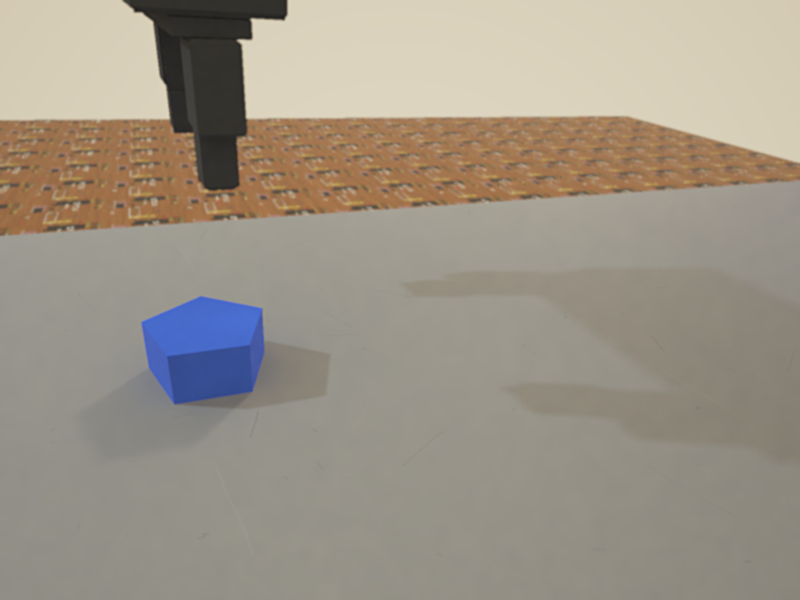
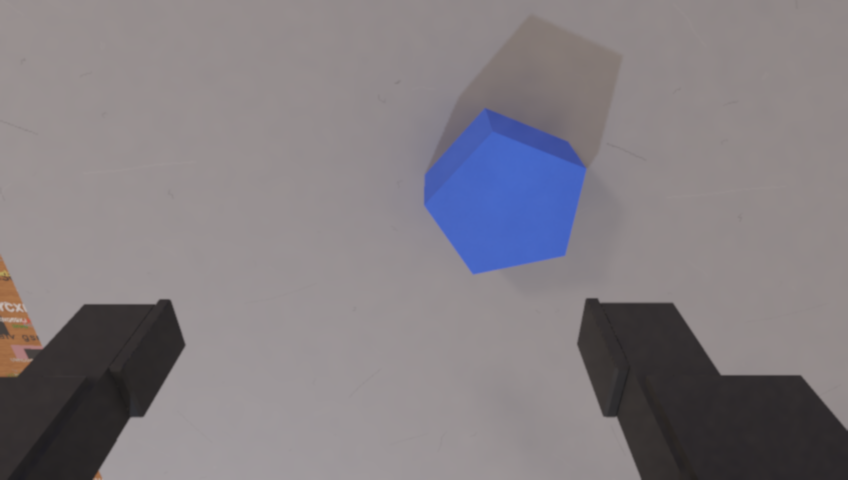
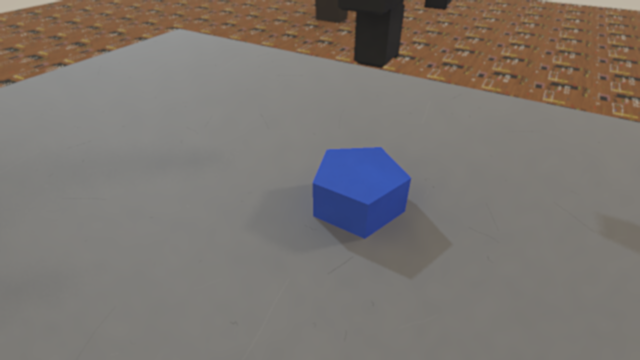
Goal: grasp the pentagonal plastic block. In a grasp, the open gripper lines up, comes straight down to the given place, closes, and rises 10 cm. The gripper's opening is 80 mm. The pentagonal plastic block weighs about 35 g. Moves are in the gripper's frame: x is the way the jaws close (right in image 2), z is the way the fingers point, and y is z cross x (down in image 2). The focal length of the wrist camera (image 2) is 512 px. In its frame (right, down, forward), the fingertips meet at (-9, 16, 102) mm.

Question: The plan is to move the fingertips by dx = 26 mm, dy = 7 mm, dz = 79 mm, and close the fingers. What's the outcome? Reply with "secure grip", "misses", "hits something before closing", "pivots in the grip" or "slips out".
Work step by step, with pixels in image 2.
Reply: Open fingertips: (357, 185) and (594, 184)
Their height above the table: 8 mm
Way in: clear.
The fingers overlap it by 16 mm from their tips.
Width at the pads: 47 mm
Once gripped, the pads press on it head-on.
Weight: about 35 g
Center of mass: (503, 194), 3 mm horizontally from the middle of where it's gripped
The pads can hold that.
Answer: secure grip

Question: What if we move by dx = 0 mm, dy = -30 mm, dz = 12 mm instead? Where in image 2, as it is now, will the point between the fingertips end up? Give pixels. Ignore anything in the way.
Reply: (375, 158)
